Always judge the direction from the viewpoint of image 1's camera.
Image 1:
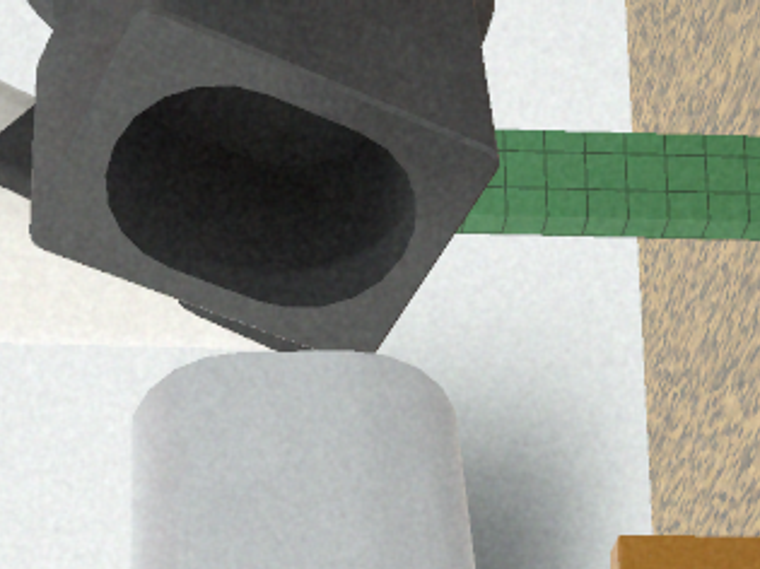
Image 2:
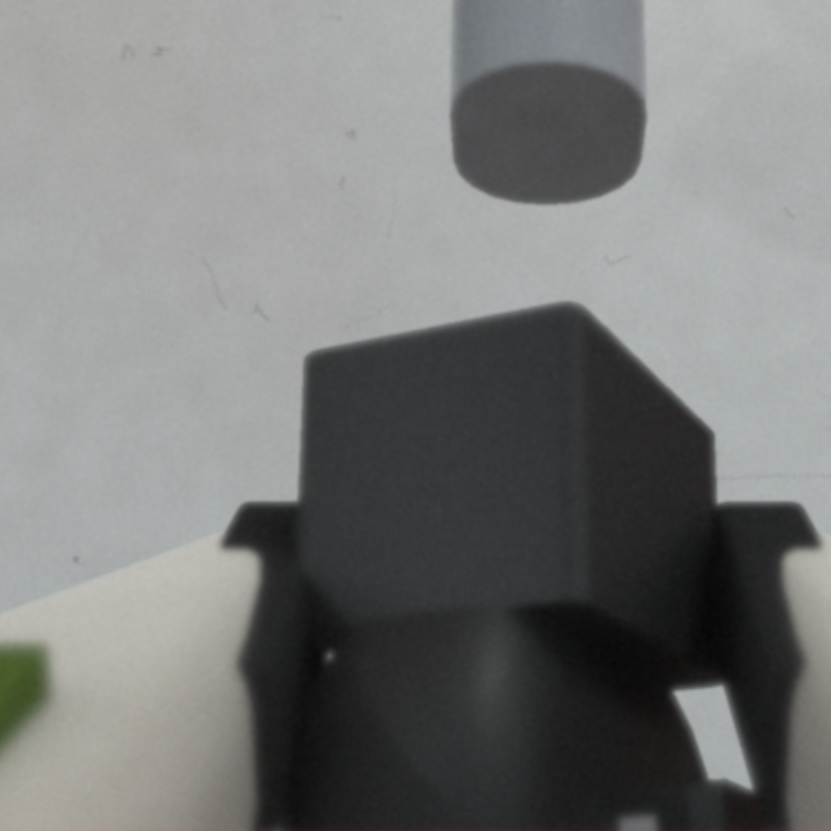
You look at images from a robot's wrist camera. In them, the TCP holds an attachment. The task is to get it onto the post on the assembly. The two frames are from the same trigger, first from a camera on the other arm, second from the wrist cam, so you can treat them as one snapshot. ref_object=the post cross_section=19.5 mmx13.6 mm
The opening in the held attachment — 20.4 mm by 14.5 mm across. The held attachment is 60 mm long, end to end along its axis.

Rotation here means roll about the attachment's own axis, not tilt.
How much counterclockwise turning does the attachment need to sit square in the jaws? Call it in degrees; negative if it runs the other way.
25
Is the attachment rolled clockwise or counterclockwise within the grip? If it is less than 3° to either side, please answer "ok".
Clockwise
